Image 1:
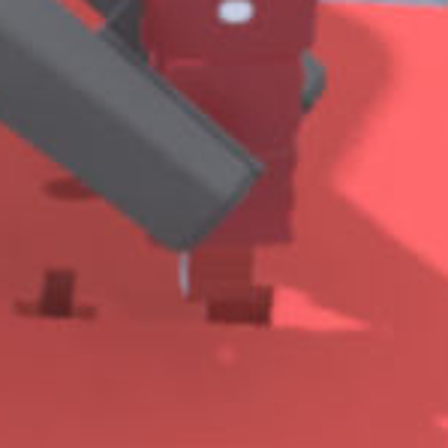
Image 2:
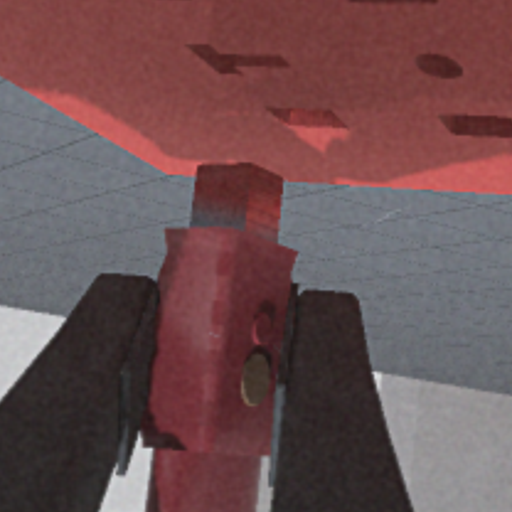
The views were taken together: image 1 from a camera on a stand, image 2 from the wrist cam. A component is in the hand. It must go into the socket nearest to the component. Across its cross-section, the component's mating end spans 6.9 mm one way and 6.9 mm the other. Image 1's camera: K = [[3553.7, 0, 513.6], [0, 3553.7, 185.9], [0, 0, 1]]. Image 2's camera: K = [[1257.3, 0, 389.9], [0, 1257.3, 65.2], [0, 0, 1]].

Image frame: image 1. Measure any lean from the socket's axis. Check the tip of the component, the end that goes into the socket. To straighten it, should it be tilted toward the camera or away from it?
Away from it
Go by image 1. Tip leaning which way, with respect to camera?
Toward the camera.
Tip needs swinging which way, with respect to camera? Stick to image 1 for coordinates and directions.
Away from the camera.
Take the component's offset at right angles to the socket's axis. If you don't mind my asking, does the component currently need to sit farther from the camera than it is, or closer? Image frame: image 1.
farther
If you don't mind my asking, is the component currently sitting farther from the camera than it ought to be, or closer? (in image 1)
closer
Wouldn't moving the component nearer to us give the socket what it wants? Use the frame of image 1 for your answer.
No
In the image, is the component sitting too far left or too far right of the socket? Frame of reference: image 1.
Left
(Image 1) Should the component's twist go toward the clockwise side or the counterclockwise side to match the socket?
clockwise
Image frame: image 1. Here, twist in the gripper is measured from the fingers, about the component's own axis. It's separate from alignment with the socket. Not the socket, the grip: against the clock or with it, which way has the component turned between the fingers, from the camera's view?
against
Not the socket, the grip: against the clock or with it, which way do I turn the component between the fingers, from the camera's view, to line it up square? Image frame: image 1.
with
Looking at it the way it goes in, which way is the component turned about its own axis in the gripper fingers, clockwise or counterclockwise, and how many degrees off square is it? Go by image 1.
28° counterclockwise
